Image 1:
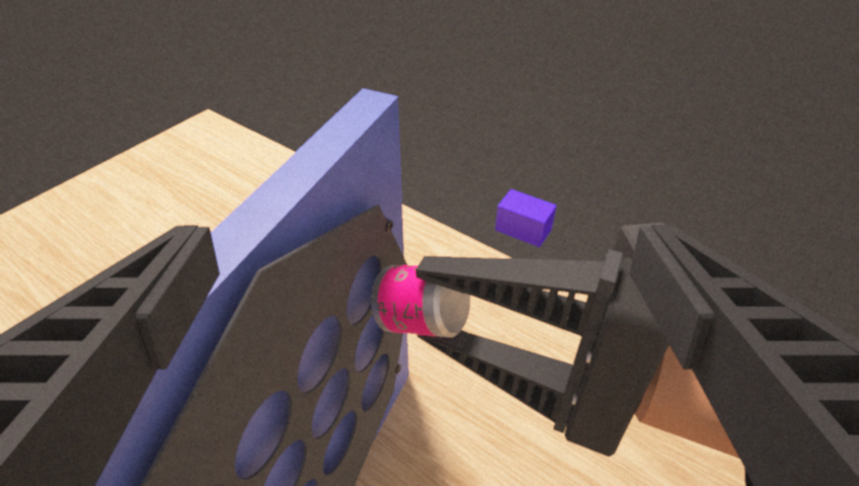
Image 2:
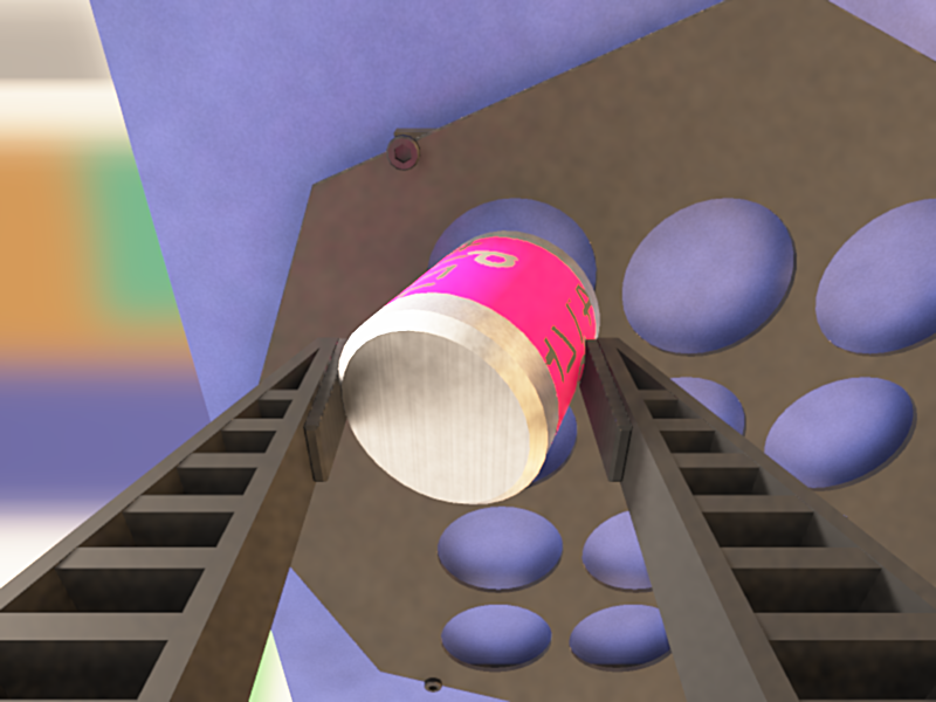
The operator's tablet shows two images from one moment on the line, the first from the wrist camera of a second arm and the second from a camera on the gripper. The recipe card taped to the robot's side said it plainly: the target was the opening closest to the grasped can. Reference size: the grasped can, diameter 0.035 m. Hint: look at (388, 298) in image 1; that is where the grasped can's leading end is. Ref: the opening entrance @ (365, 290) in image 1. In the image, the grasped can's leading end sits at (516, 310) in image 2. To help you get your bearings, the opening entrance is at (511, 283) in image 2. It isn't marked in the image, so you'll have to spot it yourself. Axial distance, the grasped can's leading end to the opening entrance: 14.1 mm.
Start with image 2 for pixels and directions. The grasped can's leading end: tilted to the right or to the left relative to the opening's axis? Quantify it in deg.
right, 22°
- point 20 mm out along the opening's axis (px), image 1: (398, 301)
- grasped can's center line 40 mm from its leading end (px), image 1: (454, 301)
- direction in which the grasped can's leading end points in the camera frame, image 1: [-0.84, 0.02, 0.54]
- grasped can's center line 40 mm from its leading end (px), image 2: (432, 419)
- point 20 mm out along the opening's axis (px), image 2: (518, 323)
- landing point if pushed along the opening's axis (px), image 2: (512, 283)
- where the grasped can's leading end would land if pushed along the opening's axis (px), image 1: (365, 290)
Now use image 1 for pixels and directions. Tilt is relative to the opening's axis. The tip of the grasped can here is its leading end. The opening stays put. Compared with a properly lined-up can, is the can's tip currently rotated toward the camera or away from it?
The tip is rotated 19° away from the camera.
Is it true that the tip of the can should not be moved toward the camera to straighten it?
No
